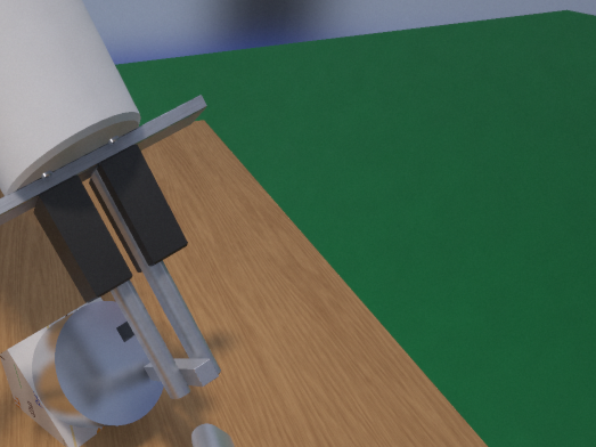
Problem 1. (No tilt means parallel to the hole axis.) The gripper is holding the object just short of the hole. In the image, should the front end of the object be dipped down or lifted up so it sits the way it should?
down
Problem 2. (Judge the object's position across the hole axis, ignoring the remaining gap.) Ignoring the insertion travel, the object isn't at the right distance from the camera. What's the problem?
It's too far from the camera.
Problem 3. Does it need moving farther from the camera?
No.
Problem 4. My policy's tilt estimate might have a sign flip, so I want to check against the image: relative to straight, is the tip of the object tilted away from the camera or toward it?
The tip is tilted away from the camera.
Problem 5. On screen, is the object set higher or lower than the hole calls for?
lower
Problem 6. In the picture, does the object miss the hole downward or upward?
It misses downward in the picture.
